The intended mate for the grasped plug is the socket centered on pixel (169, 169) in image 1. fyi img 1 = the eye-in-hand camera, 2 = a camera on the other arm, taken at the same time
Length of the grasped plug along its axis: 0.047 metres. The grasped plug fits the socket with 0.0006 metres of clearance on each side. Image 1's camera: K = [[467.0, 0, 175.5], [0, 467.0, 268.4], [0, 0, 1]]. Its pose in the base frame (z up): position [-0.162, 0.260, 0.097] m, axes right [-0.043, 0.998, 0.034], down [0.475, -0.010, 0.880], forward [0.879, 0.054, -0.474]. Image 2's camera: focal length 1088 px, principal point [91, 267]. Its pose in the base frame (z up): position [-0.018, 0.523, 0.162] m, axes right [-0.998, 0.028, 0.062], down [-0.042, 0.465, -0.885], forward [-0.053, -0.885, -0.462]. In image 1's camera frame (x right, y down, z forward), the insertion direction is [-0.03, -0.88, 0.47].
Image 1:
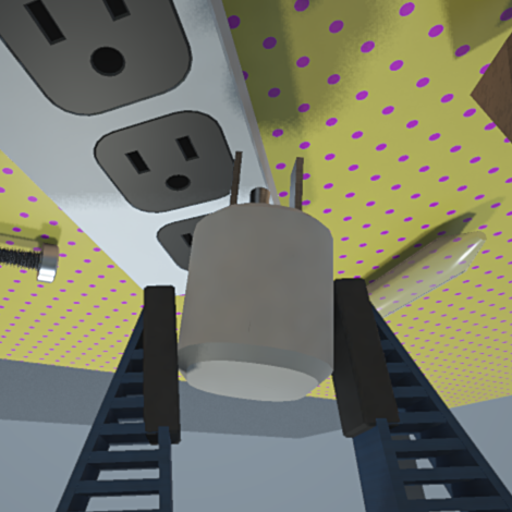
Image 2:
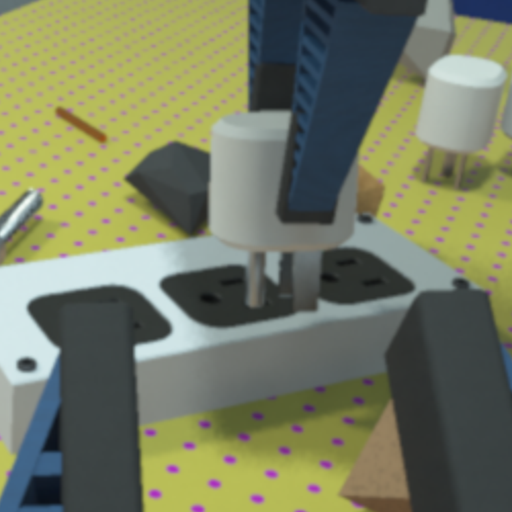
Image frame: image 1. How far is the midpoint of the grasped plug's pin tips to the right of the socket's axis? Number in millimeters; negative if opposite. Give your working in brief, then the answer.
Tip at [263, 176], socket at [169, 169]
Gap along the axis ≈ 9.2 mm
Pushed straight in, it lands at [259, 145]
Its miss has a component of 90.8 px to the right
Scale that way ≈ 4.16 px/mm
Offset = 90.8 / 4.16 = 21.8 mm
Final answer: +21.8
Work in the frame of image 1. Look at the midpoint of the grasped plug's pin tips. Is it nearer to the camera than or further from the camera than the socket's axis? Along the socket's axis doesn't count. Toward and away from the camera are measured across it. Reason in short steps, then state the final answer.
Image 1: tip at [263, 176], socket at [169, 169]
Image 2: tip at [277, 304], socket at [229, 294]
Let g be the gap along the axis, d the offset away from image 1's camera, and s the offset to the right in image 1
s ≈ 21.8 mm
In image 1 it looks 2.4 mm out along the axis: 0.76 g + 0.64 d - 0.08 s = 2.4
In image 2 it looks 12.3 mm across the axis (right is positive): -0.93 d + 0.37 s = 12.3
Solving: g = 9.3 mm, d = -4.6 mm
Final answer: Nearer
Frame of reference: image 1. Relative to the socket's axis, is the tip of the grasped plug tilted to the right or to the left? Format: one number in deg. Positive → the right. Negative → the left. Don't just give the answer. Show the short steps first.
Tip at [263, 176]
30 mm back along its center line: [254, 299]
If it were straight, that would be at [282, 297]
The difference has a component of 28.0 px to the left
At about 5.14 px/mm, that's 28.0 / 5.14 = 5.4 mm
Its tail end leans asin(5.4 / 30) = 10° that way, so its tip points to the right
Final answer: +10
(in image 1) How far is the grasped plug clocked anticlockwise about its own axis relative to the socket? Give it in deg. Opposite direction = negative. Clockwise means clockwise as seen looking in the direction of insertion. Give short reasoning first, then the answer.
Across its tip, its midline runs from [232, 173] to [295, 179]
Matched to the socket, that would run from [233, 179] to [296, 173]
So it's rolled about 19° clockwise
Final answer: -19
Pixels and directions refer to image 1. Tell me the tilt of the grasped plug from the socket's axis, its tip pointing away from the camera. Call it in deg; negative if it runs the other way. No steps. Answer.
-2
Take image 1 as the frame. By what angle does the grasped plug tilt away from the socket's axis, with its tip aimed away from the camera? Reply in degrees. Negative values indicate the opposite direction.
-2
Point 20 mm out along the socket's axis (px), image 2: [238, 228]
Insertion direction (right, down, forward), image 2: [-0.06, 0.88, 0.46]
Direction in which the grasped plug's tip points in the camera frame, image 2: [0.01, 0.95, 0.31]
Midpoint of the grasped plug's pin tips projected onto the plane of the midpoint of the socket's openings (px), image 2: [272, 335]
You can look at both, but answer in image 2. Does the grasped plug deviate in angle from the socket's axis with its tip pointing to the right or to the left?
Right
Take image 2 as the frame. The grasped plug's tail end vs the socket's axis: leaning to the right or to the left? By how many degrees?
Left, 6 degrees
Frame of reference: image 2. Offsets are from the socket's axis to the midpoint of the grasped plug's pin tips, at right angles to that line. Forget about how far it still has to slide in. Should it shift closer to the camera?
No
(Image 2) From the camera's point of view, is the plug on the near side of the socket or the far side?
The near side.
